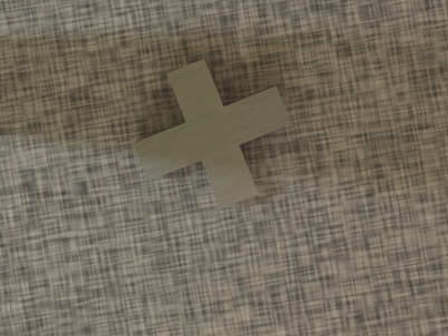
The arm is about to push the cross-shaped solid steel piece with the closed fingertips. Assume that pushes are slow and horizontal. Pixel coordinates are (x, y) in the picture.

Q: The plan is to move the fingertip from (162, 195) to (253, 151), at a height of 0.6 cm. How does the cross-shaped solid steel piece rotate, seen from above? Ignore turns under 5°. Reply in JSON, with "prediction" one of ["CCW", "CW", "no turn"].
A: {"prediction": "CCW"}
